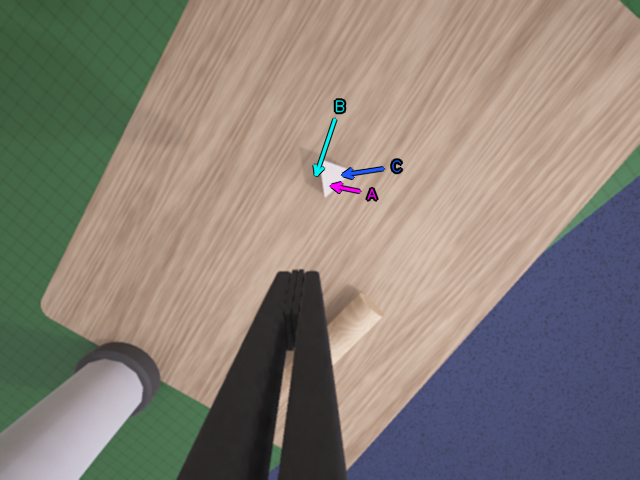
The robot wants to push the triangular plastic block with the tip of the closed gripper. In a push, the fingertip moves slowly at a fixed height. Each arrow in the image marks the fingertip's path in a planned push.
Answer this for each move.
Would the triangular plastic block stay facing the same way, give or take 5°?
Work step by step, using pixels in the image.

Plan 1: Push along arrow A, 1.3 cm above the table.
Center of mass: (331, 176)
Path: (359, 191) to (332, 186)
Looking along the push, its line passes 0.9 cm left of the center of mass.
Pushing on the left turns it clockwise.
Answer: No.
